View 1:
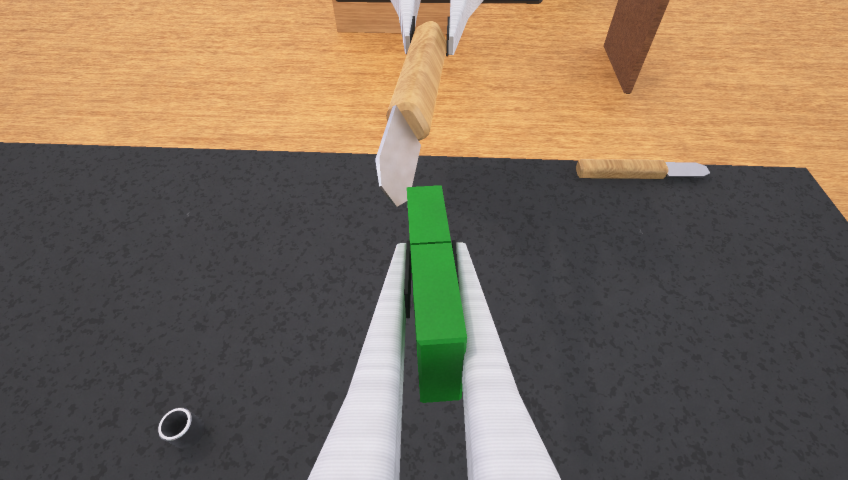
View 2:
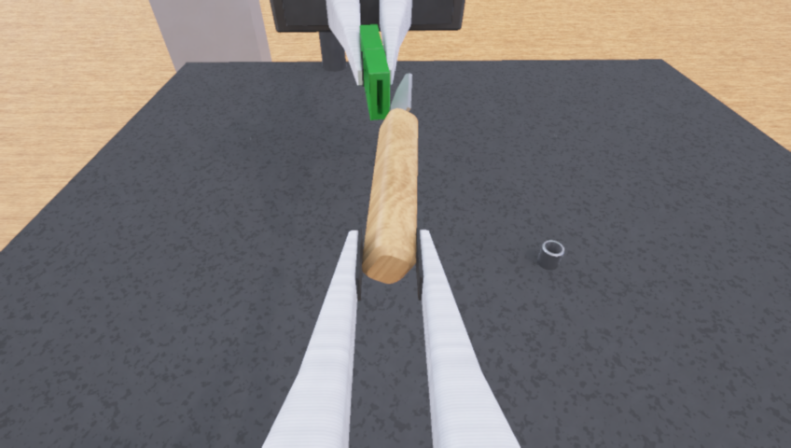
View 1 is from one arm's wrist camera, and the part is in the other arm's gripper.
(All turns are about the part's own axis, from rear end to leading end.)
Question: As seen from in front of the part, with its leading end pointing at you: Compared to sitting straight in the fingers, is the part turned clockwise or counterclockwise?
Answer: Counterclockwise
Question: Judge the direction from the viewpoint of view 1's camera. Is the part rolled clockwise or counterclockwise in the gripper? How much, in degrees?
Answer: Counterclockwise, 28°
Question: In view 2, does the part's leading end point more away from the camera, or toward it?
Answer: Away
